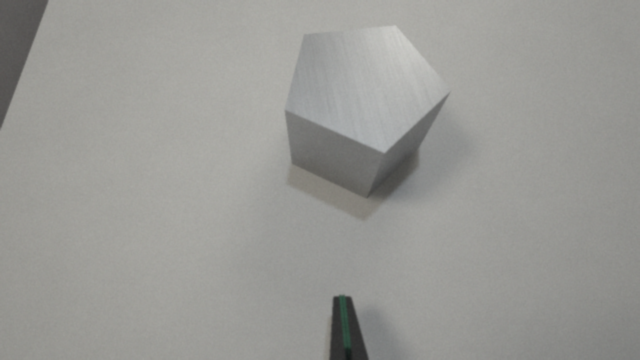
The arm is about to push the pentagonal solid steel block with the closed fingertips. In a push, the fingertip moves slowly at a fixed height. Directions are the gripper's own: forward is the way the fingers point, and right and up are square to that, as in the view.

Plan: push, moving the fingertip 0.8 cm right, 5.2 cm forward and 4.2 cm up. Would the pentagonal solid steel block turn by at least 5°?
No
